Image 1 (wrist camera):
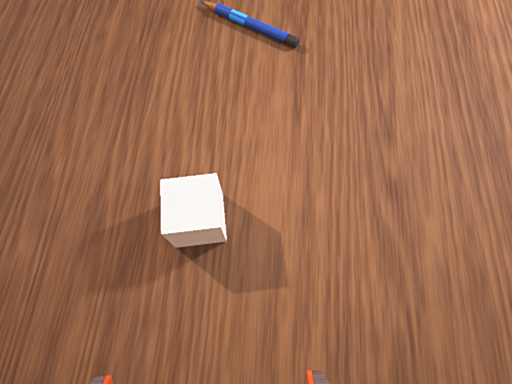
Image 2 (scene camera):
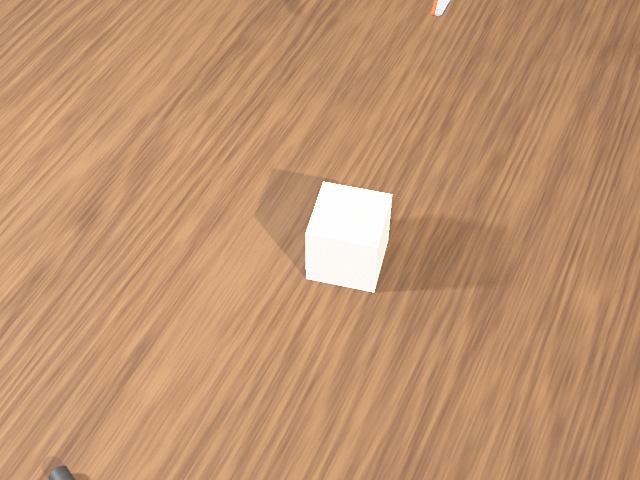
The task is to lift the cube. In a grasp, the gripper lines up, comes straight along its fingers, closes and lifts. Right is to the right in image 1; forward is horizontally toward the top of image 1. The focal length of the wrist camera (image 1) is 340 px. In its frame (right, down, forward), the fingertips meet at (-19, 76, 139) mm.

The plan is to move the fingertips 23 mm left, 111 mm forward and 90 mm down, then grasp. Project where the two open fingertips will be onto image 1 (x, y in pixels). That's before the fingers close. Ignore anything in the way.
(153, 203) and (255, 200)

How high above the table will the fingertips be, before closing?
17 mm

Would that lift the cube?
Yes.
